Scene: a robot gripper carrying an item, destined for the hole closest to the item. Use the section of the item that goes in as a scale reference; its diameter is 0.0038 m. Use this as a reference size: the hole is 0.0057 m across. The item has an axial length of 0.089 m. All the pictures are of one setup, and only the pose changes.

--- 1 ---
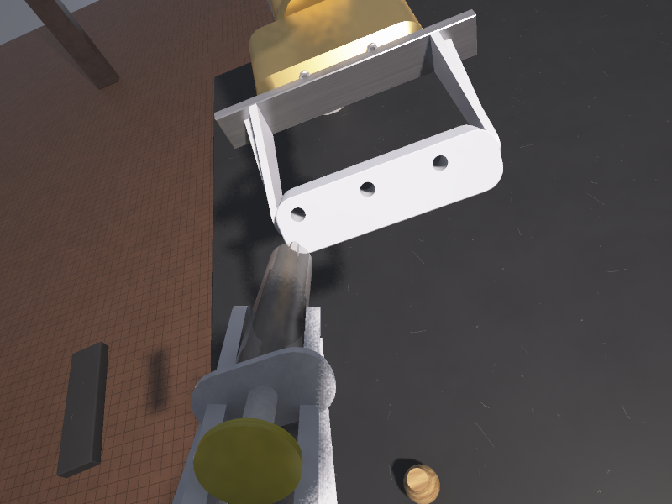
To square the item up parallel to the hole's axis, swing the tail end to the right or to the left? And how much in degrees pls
0 deg

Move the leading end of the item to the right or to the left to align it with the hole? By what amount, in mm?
Left, 1.1 mm

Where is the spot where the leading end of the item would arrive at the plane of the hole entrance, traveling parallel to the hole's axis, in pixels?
(299, 221)

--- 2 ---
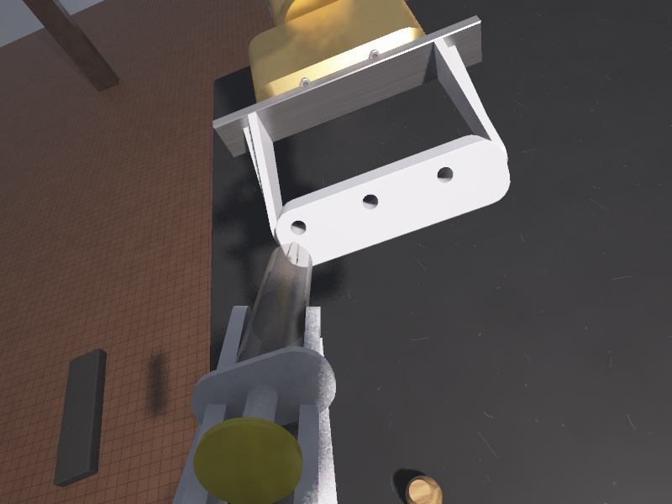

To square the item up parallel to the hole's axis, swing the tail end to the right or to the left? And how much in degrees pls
0 deg

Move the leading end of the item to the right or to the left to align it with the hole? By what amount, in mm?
0.0 mm

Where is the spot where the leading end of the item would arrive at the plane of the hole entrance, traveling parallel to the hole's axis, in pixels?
(298, 227)

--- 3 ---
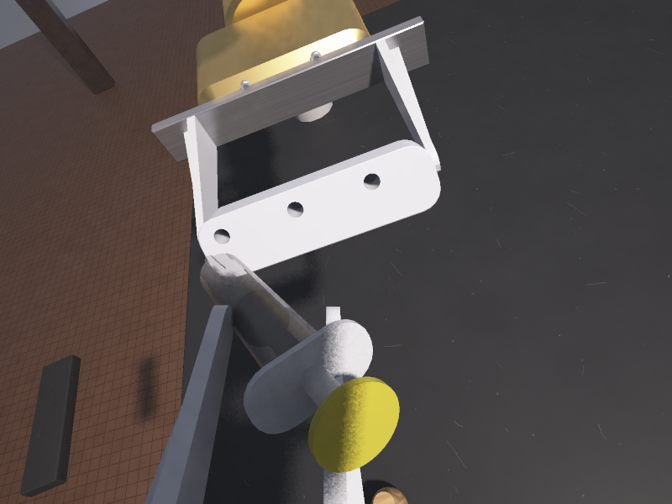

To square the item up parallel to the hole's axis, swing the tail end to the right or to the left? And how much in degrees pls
Left, 29 deg

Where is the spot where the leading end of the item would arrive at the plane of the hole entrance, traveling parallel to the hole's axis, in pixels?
(222, 241)

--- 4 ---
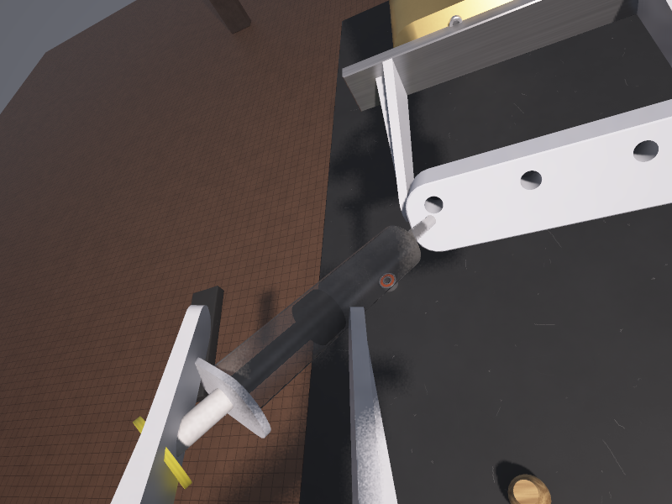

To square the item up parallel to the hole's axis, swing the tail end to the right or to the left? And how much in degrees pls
Right, 28 deg

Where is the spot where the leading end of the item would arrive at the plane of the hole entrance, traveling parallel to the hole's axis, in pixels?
(433, 206)

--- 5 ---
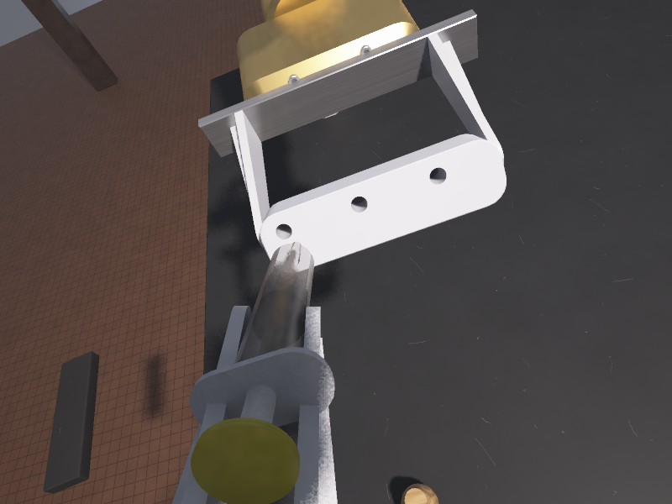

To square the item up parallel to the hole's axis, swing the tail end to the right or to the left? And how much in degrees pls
Right, 1 deg

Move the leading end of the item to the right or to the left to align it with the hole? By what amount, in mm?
Left, 5.3 mm

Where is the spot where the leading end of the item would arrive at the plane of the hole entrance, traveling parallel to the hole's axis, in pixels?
(298, 234)
